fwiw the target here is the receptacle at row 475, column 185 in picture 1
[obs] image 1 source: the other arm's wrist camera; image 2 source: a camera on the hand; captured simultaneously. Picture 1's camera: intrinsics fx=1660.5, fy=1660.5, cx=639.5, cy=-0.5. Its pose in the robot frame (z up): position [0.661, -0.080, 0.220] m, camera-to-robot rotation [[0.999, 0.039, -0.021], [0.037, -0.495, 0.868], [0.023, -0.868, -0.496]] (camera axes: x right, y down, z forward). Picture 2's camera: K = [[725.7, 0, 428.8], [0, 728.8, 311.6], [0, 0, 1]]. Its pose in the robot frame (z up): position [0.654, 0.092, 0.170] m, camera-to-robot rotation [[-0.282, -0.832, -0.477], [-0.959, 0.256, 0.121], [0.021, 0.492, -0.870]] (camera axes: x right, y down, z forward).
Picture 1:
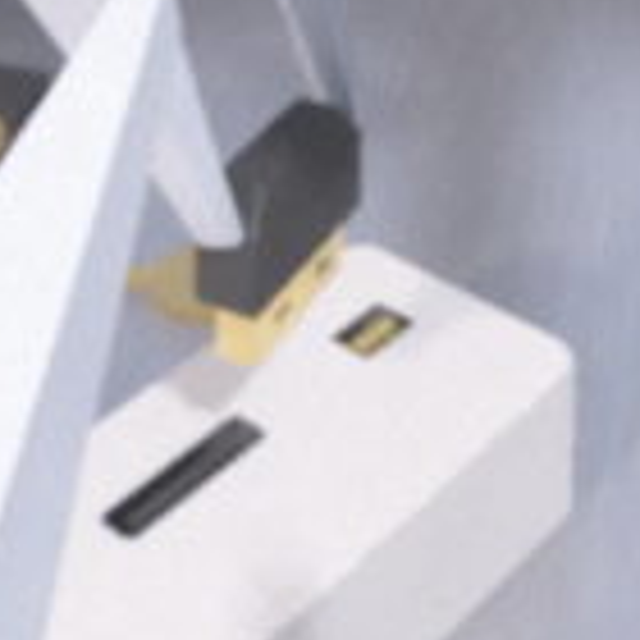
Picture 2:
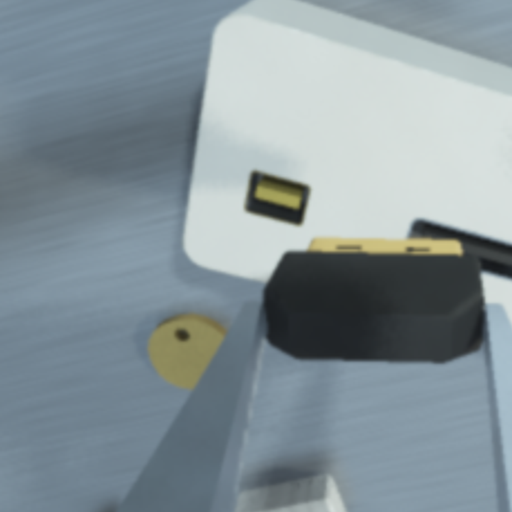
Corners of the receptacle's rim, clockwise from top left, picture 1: (96, 519), (235, 413), (268, 434), (130, 542)
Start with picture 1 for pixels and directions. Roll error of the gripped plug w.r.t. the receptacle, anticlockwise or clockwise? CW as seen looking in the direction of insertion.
Anticlockwise
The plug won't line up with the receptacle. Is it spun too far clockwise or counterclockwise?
It's spun 16° too far counterclockwise.
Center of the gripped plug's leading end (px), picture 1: (281, 309)
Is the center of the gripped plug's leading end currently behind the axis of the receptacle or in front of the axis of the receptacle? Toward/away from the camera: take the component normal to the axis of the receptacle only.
Behind
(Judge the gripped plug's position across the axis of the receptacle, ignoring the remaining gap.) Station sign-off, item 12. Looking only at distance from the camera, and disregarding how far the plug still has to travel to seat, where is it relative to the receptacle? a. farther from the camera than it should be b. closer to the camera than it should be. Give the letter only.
a
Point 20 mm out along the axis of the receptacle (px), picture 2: (479, 297)
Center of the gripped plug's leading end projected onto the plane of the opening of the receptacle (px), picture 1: (293, 414)
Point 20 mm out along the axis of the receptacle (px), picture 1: (169, 374)
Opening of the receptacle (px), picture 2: (471, 251)
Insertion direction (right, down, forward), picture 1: [-0.02, 0.87, 0.50]
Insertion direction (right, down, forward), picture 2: [-0.02, -0.49, 0.87]
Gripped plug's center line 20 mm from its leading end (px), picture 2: (376, 304)
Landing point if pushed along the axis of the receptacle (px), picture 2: (388, 211)
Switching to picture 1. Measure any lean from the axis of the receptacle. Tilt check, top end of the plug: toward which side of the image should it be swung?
Left
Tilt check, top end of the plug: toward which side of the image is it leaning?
Right
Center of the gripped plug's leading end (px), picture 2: (385, 256)
